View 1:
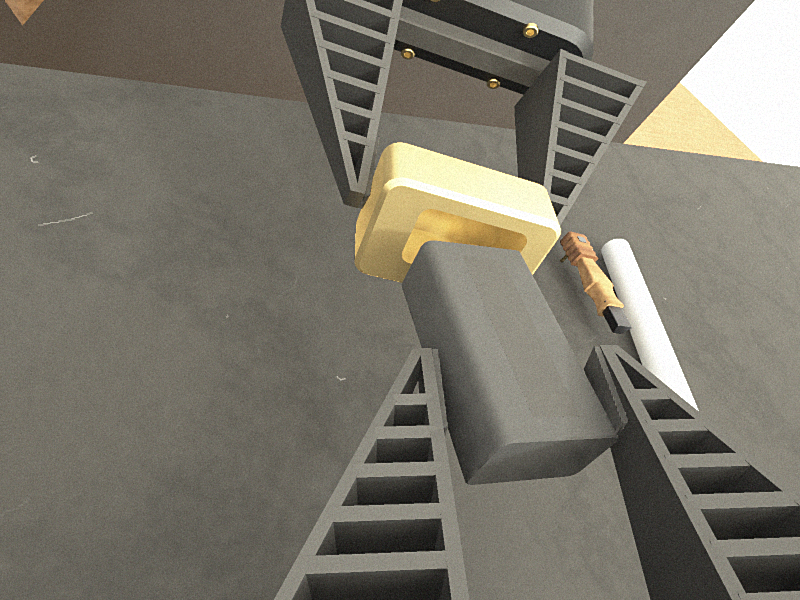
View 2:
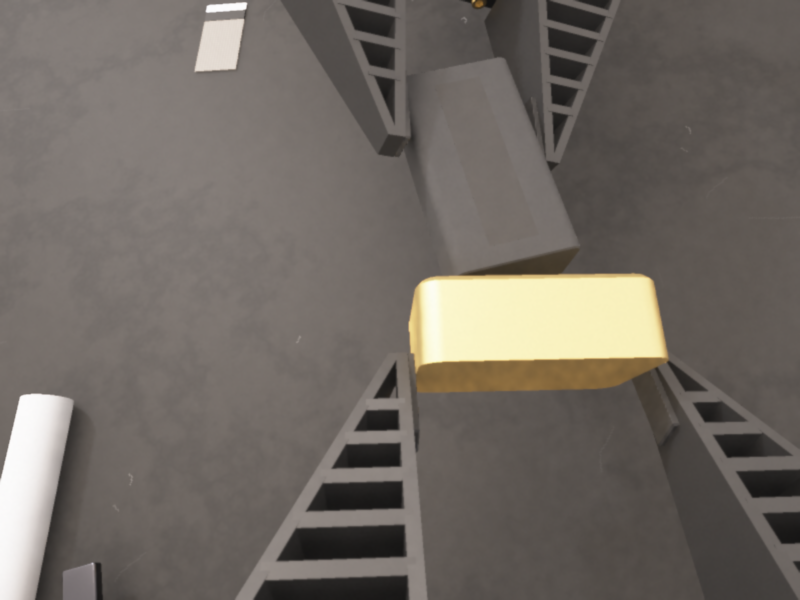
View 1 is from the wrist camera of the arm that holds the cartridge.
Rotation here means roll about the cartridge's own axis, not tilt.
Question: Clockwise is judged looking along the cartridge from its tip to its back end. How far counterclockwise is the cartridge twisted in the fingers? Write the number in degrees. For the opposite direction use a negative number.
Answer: 19
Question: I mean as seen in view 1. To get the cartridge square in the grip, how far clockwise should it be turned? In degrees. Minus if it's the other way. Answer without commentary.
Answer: -19
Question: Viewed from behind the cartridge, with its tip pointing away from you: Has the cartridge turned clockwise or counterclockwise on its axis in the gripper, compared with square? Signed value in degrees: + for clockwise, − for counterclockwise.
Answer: 19
